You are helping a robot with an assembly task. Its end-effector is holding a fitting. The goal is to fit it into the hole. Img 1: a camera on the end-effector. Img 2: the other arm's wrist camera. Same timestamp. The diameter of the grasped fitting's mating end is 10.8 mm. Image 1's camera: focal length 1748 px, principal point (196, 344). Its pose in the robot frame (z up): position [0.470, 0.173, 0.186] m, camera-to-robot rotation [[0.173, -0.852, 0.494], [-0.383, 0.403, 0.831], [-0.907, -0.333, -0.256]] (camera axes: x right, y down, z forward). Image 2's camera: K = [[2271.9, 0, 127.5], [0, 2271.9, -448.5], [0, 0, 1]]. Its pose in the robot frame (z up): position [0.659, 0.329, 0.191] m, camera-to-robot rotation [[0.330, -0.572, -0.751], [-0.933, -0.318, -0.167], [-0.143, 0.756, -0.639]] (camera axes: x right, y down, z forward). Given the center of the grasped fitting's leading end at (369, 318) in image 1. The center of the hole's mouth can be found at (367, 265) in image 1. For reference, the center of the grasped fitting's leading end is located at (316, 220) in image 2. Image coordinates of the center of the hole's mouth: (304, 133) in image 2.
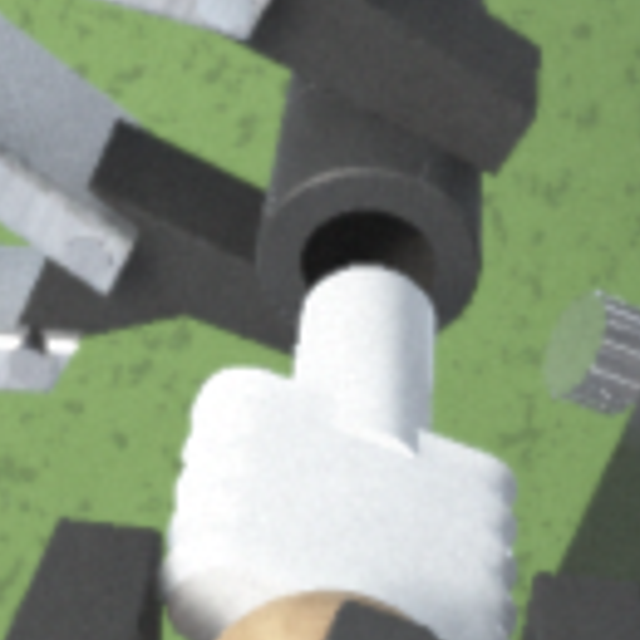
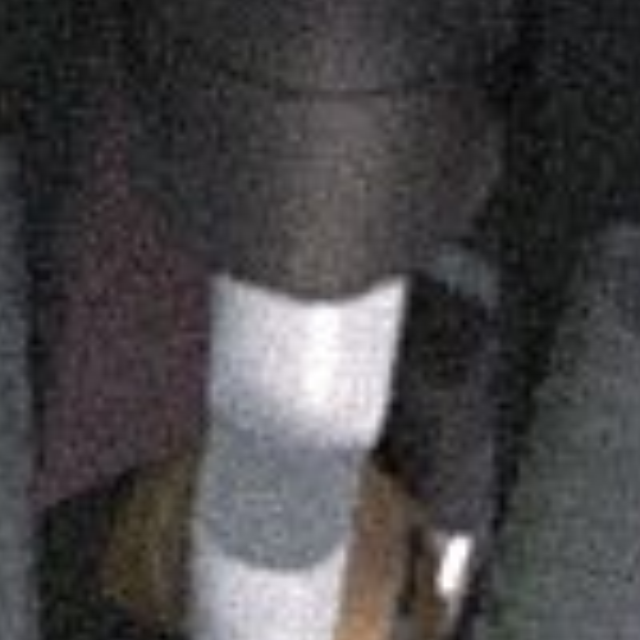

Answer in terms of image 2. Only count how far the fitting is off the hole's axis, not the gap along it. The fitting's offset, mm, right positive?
1.1 mm
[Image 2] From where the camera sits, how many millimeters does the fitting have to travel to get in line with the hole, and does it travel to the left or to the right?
1.1 mm, to the left
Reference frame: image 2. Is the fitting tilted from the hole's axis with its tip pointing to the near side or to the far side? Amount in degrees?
0°
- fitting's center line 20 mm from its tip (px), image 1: (352, 483)
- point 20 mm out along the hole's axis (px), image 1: (351, 415)
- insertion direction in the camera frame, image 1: [0.14, -0.62, 0.78]
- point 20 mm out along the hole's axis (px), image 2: (285, 321)
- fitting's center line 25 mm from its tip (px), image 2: (292, 430)
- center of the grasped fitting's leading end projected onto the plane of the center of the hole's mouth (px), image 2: (326, 133)
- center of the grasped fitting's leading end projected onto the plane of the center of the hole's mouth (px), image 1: (375, 257)
